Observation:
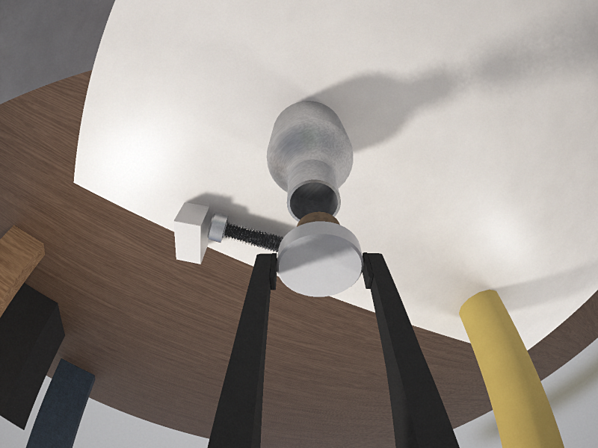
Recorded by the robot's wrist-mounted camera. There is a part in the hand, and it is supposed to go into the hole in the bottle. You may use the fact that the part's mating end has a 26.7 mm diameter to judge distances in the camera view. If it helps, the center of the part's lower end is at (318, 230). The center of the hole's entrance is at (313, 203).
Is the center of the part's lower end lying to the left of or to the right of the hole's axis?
Right

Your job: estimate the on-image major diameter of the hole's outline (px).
48

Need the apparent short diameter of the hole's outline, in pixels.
41

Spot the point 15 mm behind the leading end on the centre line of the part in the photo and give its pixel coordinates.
(319, 250)

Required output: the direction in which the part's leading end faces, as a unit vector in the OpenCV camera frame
[0.02, -0.58, 0.81]

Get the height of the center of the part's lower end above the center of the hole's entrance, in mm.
26.2

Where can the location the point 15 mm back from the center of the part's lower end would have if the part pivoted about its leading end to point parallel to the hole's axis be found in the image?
(320, 250)

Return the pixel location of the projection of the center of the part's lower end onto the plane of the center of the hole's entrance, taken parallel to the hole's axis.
(316, 203)
